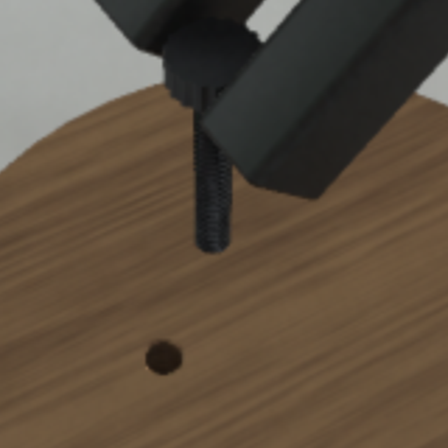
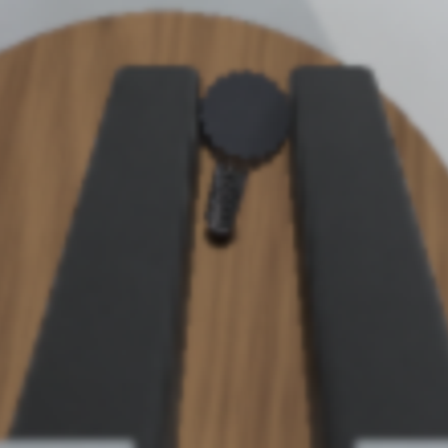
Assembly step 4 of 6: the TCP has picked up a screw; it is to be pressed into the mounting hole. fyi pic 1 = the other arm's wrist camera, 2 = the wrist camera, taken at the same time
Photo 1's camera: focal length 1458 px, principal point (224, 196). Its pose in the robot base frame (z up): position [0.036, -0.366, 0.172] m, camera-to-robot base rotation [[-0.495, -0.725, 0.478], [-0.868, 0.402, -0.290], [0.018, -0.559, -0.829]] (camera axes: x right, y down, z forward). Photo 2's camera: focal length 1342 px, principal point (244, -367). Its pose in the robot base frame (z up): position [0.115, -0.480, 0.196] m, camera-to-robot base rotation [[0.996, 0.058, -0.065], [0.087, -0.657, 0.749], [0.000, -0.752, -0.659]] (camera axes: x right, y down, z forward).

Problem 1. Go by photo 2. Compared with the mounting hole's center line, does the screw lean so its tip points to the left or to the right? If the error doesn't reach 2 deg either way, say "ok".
Left
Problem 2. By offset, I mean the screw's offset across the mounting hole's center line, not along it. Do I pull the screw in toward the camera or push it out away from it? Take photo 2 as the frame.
Push it out away from the camera, 6.8 mm.
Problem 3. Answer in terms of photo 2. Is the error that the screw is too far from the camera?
No
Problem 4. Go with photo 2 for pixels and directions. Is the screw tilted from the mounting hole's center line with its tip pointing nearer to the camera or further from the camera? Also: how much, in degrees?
4 deg further
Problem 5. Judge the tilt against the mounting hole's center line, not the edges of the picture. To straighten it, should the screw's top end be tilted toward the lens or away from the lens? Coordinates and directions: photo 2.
Away from the lens, 4 degrees.
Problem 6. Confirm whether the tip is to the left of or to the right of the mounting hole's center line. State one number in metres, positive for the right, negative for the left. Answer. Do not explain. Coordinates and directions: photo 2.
+0.0001
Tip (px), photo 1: (212, 240)
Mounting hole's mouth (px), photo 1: (163, 357)
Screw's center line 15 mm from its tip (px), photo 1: (213, 142)
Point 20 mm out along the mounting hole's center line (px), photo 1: (160, 266)
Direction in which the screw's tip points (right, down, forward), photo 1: [-0.01, 0.66, 0.75]
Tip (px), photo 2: (220, 216)
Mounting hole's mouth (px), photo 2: (220, 231)
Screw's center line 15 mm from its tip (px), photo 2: (233, 162)
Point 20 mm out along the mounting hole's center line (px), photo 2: (218, 154)
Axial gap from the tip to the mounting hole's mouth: 0.0185 m
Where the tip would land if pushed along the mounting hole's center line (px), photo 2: (222, 284)
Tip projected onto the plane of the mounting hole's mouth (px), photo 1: (210, 325)
